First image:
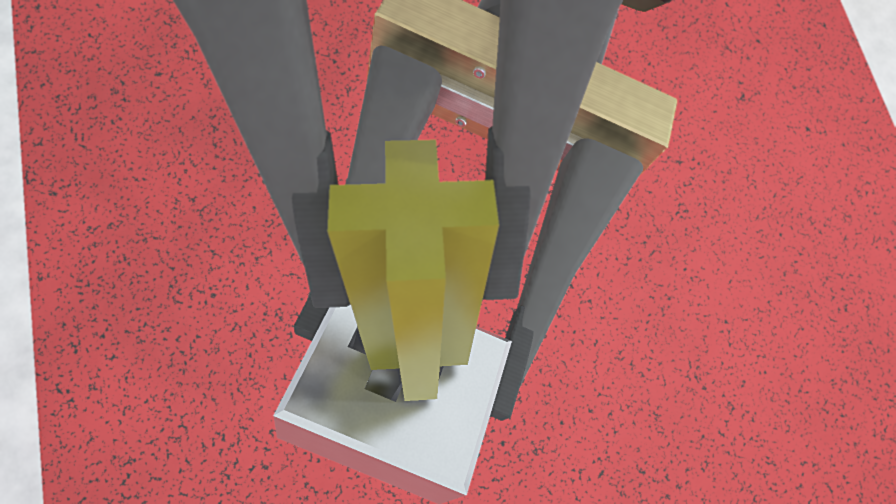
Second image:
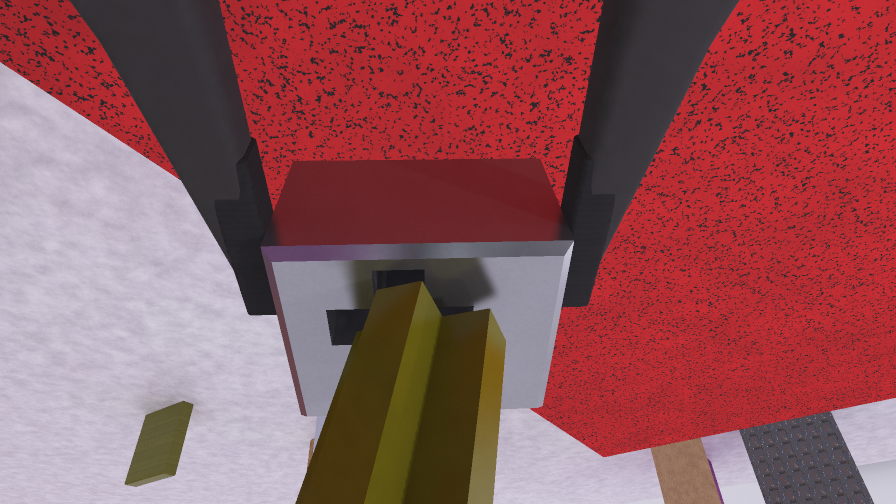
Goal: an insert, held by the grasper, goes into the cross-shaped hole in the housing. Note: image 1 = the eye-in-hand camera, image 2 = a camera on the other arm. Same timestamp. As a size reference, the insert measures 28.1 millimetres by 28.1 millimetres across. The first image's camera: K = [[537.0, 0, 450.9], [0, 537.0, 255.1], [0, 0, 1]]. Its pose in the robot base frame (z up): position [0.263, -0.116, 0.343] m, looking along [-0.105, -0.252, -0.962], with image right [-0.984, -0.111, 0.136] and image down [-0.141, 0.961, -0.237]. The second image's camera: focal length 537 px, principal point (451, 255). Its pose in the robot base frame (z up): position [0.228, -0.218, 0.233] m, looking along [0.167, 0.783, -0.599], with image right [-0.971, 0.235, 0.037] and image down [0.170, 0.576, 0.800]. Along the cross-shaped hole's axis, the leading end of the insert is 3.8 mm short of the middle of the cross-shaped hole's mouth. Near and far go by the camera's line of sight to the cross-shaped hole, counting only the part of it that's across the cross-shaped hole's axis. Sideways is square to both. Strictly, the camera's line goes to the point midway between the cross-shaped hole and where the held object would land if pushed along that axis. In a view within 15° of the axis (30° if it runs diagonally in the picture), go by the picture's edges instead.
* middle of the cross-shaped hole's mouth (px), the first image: (398, 351)
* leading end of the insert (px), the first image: (419, 352)
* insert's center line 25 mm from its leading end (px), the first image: (417, 320)
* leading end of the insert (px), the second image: (429, 336)
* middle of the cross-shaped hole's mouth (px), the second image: (401, 326)
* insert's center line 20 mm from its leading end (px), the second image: (409, 427)
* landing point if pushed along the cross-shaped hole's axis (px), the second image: (429, 322)
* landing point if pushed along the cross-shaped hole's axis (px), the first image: (416, 356)

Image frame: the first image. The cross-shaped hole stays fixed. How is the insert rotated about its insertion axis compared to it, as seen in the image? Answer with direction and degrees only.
counterclockwise 23 degrees

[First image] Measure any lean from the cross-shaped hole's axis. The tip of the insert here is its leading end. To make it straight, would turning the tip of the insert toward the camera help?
Yes

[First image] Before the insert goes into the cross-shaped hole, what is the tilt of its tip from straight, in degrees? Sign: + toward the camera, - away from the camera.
-6°

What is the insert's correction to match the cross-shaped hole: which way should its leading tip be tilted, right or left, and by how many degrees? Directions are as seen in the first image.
Left, 11 degrees

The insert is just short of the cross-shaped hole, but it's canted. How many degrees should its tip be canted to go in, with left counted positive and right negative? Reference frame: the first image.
+11°

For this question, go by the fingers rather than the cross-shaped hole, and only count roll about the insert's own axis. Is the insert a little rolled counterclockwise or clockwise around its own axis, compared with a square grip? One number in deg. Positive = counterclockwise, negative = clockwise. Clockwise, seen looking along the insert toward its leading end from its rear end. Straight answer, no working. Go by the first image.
0
